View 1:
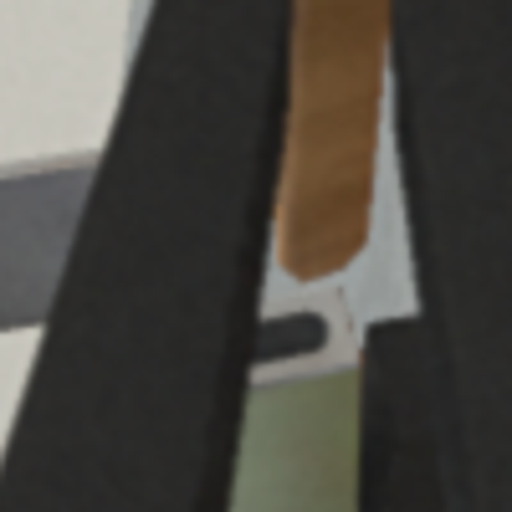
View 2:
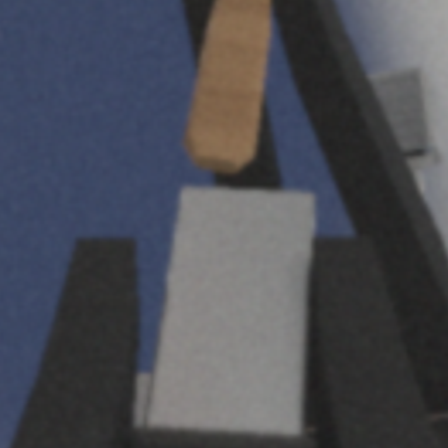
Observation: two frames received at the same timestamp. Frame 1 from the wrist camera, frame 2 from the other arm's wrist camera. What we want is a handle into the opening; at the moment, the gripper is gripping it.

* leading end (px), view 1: (321, 268)
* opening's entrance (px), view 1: (276, 339)
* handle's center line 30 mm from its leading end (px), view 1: (332, 85)
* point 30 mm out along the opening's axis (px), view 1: (272, 138)
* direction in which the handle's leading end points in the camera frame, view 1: [-0.04, 0.66, 0.75]
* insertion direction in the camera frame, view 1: [-0.02, 0.73, 0.68]
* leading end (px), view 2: (215, 164)
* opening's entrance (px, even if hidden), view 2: (248, 218)
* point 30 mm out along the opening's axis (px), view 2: (263, 71)
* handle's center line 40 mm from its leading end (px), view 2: (240, 19)
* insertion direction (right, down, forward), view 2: [-0.09, 0.65, -0.76]
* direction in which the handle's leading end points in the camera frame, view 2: [-0.10, 0.56, -0.82]
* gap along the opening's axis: 9.1 mm
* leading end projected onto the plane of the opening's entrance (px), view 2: (209, 213)
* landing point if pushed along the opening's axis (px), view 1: (320, 324)
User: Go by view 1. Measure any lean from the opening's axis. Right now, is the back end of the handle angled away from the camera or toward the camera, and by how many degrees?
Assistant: Toward the camera, 6 degrees
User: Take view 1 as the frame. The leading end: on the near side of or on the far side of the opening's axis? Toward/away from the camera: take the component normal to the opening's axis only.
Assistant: far side
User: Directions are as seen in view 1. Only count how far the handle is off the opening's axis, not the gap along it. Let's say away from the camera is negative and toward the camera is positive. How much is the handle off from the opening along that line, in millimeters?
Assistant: -1.5 mm
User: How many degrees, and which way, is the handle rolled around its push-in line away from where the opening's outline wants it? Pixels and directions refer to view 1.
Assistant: 7° counterclockwise.
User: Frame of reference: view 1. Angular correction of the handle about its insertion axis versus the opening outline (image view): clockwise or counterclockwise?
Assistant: clockwise
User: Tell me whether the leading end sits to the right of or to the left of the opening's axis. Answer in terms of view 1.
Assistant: right
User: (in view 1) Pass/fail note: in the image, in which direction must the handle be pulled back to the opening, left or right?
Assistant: Left
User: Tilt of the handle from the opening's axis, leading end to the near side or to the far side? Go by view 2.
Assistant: near side
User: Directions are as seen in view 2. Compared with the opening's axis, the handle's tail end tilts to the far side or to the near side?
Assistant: far side
